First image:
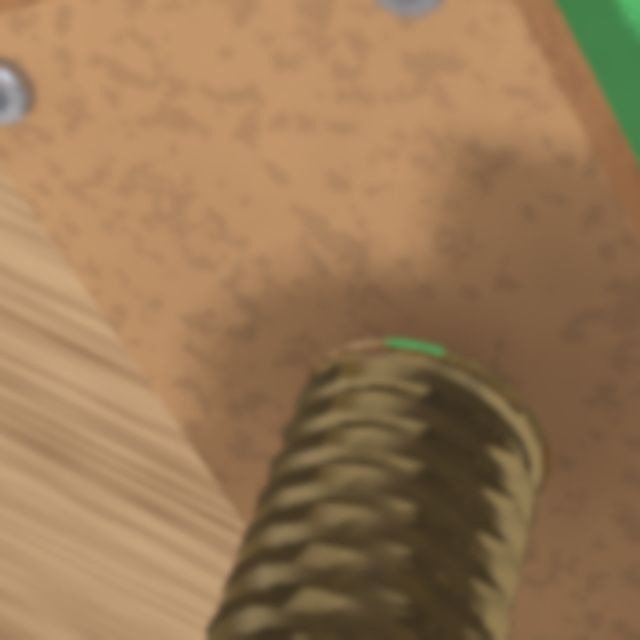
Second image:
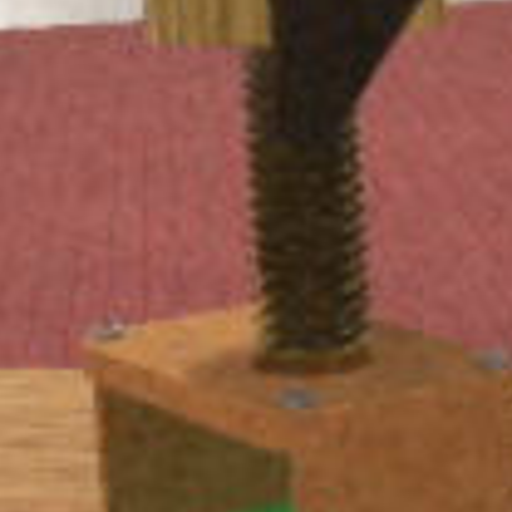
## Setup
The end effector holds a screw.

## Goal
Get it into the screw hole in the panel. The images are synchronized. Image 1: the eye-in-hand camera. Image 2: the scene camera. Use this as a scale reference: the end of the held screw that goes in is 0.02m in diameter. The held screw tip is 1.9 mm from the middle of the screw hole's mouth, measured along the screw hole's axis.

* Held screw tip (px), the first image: (420, 431)
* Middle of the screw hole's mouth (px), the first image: (423, 433)
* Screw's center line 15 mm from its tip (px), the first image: (367, 608)
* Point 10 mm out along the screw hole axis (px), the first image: (390, 544)
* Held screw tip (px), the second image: (313, 346)
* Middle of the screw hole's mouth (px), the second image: (313, 361)
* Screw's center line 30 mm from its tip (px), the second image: (303, 165)
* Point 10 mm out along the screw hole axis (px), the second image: (310, 301)
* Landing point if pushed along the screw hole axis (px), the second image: (314, 357)
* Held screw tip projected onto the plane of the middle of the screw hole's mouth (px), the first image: (426, 412)
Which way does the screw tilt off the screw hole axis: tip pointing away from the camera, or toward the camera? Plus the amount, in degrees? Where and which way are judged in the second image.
0°
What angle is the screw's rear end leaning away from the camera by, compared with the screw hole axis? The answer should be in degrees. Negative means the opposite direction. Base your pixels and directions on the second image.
0
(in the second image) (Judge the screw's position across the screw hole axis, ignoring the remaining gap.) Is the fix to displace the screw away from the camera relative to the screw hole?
No
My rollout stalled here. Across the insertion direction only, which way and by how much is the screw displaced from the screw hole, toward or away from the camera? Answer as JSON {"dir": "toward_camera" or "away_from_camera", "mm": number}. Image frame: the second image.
{"dir": "away_from_camera", "mm": 2.5}
